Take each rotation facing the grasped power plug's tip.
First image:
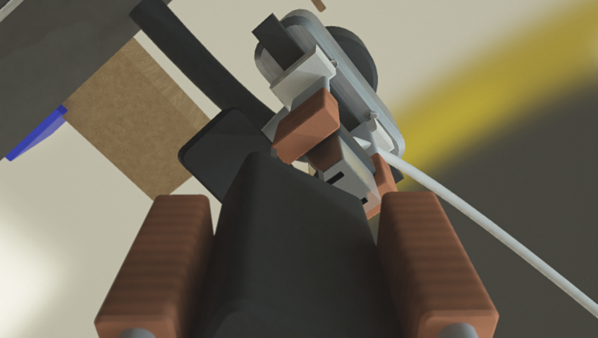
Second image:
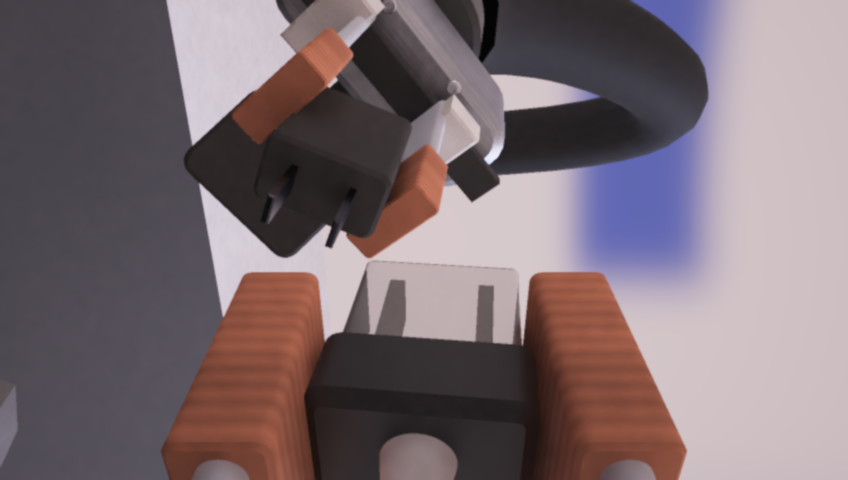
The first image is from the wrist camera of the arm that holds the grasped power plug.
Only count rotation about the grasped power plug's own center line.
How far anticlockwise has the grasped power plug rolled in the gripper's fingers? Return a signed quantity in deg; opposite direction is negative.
29.2
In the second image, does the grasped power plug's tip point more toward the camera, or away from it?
toward
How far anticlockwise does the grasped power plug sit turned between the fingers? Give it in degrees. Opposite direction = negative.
29.2
